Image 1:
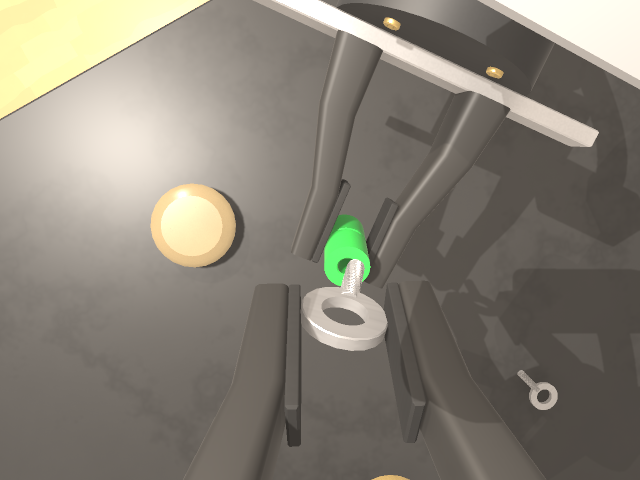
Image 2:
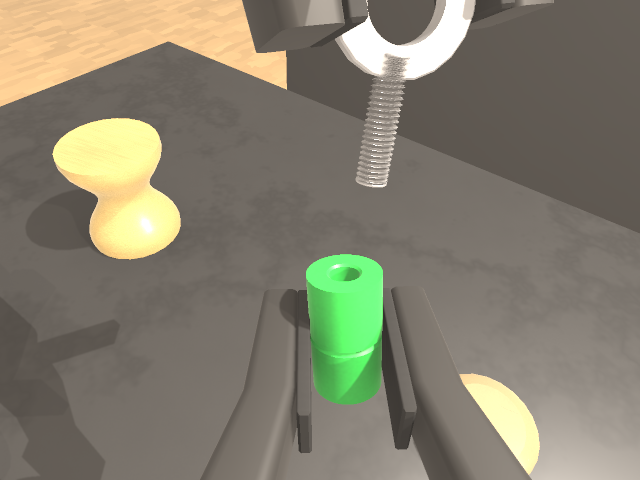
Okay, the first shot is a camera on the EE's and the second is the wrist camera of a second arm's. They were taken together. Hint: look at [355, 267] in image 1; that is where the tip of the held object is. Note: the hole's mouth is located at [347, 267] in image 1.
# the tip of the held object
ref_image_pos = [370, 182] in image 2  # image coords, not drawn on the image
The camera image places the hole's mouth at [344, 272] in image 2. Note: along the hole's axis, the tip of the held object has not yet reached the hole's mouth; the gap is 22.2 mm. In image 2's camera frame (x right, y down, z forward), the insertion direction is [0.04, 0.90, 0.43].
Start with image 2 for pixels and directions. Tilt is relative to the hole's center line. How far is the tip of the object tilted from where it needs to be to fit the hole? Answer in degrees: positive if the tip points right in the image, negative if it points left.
-10°

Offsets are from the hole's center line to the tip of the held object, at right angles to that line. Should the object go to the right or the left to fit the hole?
It should go to the left.

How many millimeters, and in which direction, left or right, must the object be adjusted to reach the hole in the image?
5 mm, left

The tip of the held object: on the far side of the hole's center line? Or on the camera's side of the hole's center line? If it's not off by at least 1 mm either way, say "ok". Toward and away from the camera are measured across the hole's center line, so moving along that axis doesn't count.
camera's side

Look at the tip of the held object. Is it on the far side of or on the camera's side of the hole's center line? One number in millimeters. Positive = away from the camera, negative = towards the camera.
-11

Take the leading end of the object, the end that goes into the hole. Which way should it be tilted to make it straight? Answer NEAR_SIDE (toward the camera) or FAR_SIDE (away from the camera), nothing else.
FAR_SIDE
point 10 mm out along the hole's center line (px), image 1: [348, 282]
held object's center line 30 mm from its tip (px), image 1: [340, 328]
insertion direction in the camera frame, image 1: [0.00, -0.42, 0.91]
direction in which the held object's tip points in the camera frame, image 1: [0.17, -0.38, 0.91]
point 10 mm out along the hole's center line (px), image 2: [342, 226]
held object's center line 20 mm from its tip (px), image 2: [396, 41]
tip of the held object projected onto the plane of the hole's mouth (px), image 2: [370, 304]
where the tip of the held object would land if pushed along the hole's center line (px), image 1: [351, 233]
